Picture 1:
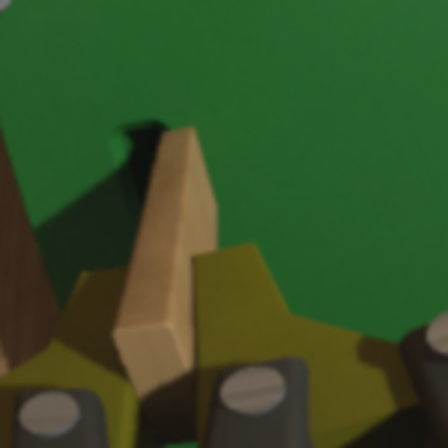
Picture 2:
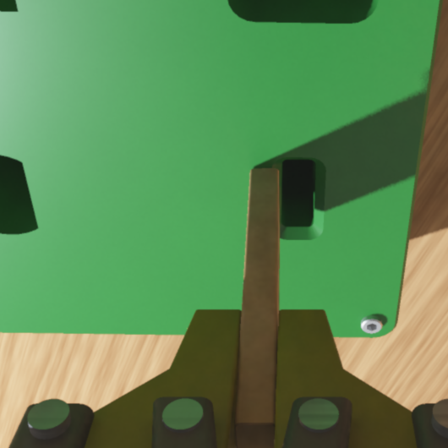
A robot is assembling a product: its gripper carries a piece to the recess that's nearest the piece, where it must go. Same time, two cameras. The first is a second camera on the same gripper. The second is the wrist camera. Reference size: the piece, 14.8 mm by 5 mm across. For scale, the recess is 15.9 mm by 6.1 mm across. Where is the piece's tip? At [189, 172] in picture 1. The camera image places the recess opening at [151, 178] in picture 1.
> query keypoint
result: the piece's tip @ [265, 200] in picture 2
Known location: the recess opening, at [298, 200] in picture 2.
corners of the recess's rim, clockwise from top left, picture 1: [118, 135], [158, 128], [183, 219], [144, 225]
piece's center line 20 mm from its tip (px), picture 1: [182, 235]
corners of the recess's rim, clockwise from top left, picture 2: [281, 165], [316, 165], [313, 233], [281, 233]
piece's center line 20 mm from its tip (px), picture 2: [262, 283]
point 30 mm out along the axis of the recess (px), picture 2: [297, 332]
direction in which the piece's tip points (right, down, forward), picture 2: [-0.01, -0.59, 0.81]
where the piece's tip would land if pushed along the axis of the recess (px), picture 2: [265, 199]
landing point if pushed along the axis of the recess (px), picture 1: [189, 172]

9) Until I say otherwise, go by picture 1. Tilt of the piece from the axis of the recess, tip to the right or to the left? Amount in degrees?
1° right

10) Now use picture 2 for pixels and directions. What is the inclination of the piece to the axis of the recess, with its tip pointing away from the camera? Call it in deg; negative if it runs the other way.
0

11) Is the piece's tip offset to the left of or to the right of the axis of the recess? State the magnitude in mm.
5.8 mm left

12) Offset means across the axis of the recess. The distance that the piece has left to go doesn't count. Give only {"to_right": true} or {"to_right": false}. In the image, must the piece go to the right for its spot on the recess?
{"to_right": true}
